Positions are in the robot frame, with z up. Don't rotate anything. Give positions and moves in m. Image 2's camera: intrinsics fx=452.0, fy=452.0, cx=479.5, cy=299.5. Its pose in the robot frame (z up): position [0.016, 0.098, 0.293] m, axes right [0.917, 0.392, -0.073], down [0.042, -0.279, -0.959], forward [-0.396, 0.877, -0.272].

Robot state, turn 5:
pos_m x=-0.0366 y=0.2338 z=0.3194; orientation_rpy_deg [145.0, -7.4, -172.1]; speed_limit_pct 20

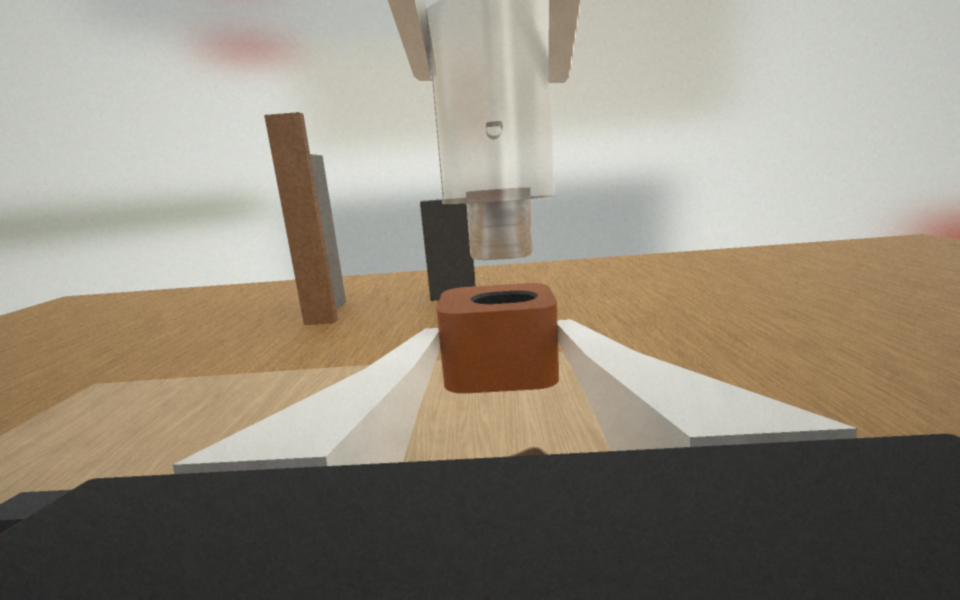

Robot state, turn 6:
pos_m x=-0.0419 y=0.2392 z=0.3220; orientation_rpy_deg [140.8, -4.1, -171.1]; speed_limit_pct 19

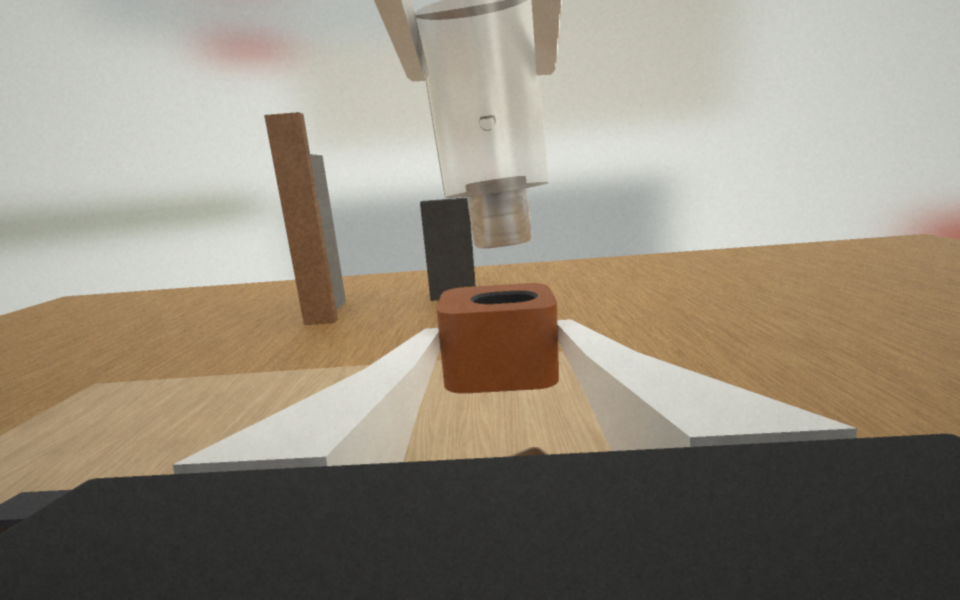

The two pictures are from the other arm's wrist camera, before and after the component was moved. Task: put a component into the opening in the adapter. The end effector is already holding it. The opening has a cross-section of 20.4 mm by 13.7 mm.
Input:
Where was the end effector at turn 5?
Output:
x=-0.0366 y=0.2338 z=0.3194
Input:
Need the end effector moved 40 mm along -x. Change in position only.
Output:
x=-0.0400 y=0.0000 z=0.0000
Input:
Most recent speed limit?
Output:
19%
